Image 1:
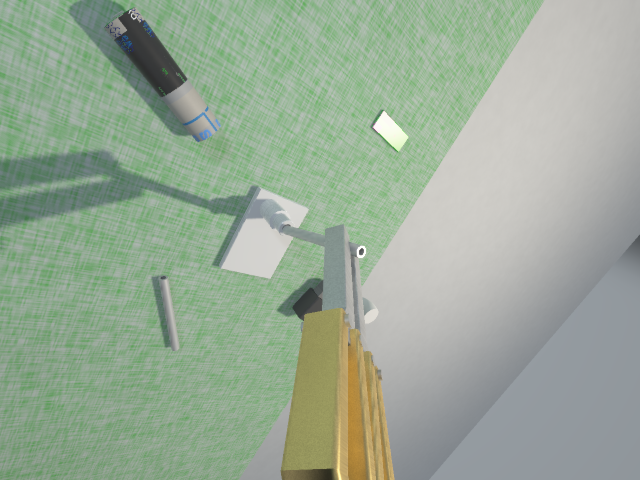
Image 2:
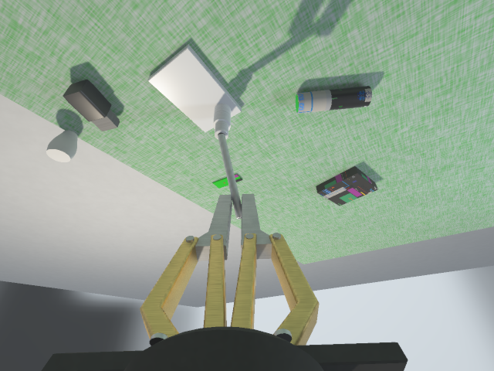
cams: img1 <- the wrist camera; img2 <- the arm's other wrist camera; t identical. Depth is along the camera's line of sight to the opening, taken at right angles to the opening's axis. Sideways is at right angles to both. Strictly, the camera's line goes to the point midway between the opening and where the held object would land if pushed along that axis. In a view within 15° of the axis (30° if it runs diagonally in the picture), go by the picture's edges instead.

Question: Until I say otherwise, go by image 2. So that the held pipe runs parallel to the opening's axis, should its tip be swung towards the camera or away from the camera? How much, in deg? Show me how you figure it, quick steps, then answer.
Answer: If it were straight, the held pipe would be seen about 44° from end-on
It's seen about 58° from end-on
Its tail end leans 58 - 44 = 14° away from the camera, so its tip points towards the camera
So: Away, 14°
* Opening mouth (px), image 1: (286, 228)
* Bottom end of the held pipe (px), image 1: (286, 229)
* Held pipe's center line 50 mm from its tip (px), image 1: (330, 242)
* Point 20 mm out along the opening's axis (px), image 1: (298, 242)
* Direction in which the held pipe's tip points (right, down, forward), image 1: [-0.58, -0.17, 0.80]
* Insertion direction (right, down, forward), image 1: [-0.47, -0.47, 0.74]
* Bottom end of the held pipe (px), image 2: (221, 135)
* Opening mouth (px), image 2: (221, 135)
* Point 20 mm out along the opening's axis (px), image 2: (220, 152)
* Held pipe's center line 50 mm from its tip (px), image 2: (233, 187)
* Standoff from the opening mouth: 1.2 mm
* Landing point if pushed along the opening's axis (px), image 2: (221, 134)
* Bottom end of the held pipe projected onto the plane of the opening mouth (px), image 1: (286, 229)
